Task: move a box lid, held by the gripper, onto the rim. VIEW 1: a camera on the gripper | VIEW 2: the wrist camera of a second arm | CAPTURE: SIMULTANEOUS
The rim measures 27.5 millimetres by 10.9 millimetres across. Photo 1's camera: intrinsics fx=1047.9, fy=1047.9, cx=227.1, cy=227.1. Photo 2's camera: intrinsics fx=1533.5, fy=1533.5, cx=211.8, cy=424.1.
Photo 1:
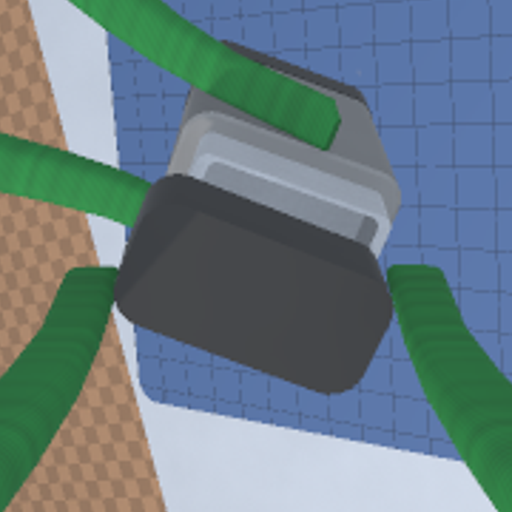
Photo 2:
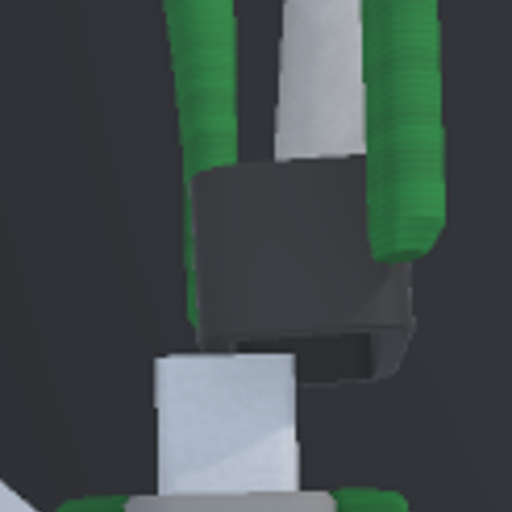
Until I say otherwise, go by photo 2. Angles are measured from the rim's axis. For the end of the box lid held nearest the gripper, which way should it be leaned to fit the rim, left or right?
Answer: right
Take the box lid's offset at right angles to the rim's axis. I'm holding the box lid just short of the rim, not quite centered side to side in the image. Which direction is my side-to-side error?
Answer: Rightward.
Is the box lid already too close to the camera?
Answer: Yes
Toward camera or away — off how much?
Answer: 1.9 mm toward the camera.
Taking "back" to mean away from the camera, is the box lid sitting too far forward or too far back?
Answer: too far forward
